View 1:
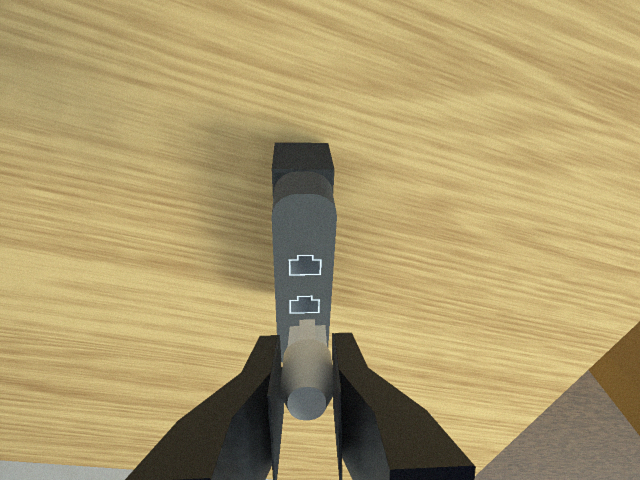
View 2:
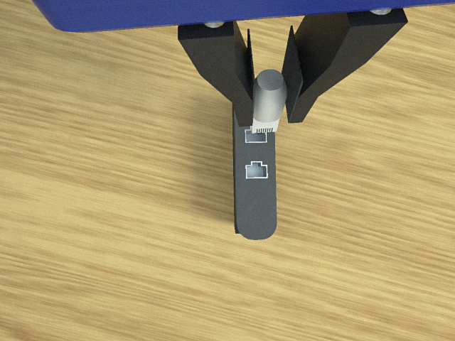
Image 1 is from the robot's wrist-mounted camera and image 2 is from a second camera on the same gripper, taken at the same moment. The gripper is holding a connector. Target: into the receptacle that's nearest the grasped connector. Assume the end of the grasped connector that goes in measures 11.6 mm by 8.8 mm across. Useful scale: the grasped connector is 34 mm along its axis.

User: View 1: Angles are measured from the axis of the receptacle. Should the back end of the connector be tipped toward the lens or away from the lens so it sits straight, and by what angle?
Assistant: Away from the lens, 19°

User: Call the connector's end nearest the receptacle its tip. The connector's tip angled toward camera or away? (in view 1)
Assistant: away

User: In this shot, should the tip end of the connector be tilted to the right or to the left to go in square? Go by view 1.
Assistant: It should be tilted to the left.
